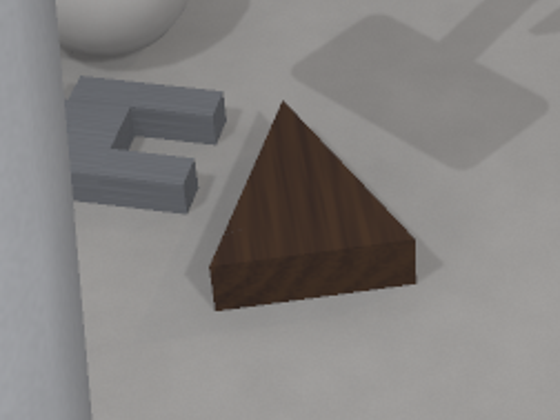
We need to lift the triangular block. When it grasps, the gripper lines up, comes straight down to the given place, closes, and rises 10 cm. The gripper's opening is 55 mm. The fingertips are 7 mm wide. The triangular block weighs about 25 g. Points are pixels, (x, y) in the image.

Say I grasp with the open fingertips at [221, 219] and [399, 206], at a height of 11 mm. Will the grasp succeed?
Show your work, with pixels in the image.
Way in: clear.
The fingers overlap it by 8 mm from their tips.
Width at the pads: 42 mm
Once gripped, the pads press on it about 25° from head-on.
Weight: about 25 g
Center of mass: [304, 221], 2 mm horizontally from the middle of where it's gripped
The pads can hold that.
Answer: Yes.
